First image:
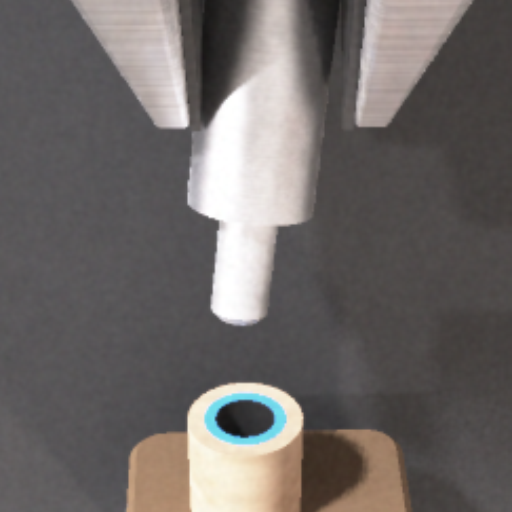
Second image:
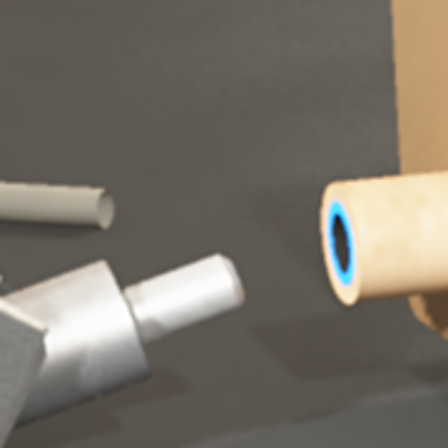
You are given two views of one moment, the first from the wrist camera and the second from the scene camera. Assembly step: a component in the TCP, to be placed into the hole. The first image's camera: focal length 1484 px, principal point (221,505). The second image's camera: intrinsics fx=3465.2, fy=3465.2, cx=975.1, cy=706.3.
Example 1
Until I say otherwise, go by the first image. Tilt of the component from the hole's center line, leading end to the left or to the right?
left

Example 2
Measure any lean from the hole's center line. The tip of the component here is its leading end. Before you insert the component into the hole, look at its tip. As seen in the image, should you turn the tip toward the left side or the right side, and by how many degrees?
The right side, 6 degrees

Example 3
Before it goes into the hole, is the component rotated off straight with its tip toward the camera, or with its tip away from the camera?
It's rotated with its tip toward the camera.

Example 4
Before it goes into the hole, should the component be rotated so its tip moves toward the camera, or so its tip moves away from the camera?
It should be rotated so its tip moves away from the camera.

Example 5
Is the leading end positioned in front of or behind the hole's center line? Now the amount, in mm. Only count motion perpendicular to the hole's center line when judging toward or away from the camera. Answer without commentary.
2.2 mm behind

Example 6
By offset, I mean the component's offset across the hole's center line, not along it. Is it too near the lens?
No

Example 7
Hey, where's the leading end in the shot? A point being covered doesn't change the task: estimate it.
(238,318)

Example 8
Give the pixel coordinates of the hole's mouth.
(245,418)

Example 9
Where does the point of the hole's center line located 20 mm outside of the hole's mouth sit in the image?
(244,249)

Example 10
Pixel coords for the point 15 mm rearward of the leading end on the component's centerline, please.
(254,164)

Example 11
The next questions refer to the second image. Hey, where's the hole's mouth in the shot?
(341,243)

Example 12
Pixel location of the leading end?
(236,279)

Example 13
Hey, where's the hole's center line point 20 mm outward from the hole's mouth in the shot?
(138,266)

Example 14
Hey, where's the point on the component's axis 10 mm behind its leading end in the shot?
(137,315)

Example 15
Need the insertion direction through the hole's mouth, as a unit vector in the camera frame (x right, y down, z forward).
[0.89, -0.16, 0.43]

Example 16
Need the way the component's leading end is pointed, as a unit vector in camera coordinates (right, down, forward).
[0.90, -0.38, 0.22]

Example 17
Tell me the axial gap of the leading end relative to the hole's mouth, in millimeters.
10.7

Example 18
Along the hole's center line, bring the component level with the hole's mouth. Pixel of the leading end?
(344,267)

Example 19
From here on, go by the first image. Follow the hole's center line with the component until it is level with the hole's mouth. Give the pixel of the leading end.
(239,404)

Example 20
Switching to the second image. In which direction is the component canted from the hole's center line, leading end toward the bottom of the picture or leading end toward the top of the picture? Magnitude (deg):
14 deg up
